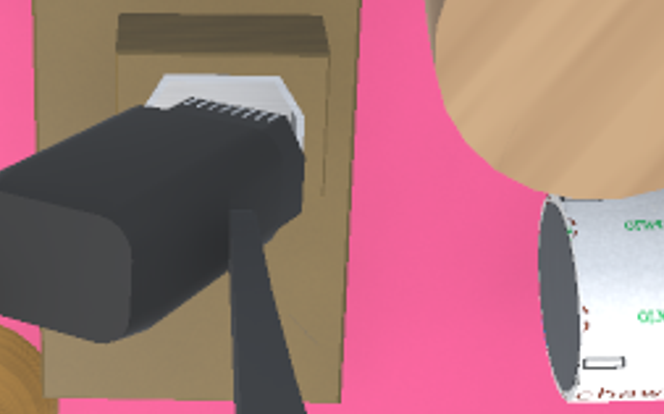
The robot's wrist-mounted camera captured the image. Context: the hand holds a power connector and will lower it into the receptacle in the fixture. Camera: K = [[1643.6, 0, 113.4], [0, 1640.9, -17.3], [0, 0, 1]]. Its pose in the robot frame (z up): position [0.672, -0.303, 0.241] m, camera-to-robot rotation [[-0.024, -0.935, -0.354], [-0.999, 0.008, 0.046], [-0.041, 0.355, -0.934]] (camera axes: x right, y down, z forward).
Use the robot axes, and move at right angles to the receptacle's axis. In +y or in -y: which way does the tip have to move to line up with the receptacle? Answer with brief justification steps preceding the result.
Move right ≈ -2.0 mm, along [0.05, -1.00, 0.00]
Move away from the camera ≈ -0.4 mm, along [-1.00, -0.05, 0.00]
y: -2.0 × -1.0 + -0.4 × -0.05 = 2.0 mm
Answer: +y

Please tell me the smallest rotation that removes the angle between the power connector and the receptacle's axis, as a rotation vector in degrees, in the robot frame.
[28, -9, 0]

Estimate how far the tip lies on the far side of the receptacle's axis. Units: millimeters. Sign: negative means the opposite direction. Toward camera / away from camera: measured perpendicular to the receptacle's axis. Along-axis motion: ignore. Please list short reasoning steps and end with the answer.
Tip at [236, 151], receptacle at [221, 126]
Gap along the axis ≈ 7.6 mm
Pushed straight in, it lands at [235, 128]
Its miss has a component of 2.3 px away from the camera
Scale that way ≈ 6.15 px/mm
Offset = 2.3 / 6.15 = 0.4 mm
Answer: 0.4

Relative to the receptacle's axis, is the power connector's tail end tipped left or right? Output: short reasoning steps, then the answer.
Tip at [236, 151]
50 mm back along its center line: [48, 262]
If it were straight, that would be at [249, 348]
The difference has a component of 197.0 px left
At about 8.66 px/mm, that's 197.0 / 8.66 = 22.7 mm
Its tail end leans asin(22.7 / 50) = 27° that way, so its tip points right
Answer: left

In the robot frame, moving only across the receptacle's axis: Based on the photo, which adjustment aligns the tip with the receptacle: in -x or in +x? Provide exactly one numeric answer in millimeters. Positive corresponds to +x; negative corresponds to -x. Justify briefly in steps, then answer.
Move right ≈ -2.0 mm, along [0.05, -1.00, 0.00]
Move away from the camera ≈ -0.4 mm, along [-1.00, -0.05, 0.00]
x: -2.0 × 0.05 + -0.4 × -1.0 = 0.3 mm
Answer: 0.3

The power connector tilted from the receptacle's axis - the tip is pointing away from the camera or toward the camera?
away

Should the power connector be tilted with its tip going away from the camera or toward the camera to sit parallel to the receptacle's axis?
toward
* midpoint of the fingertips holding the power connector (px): [102, 231]
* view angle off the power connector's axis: 31°
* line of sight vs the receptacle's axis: 26°
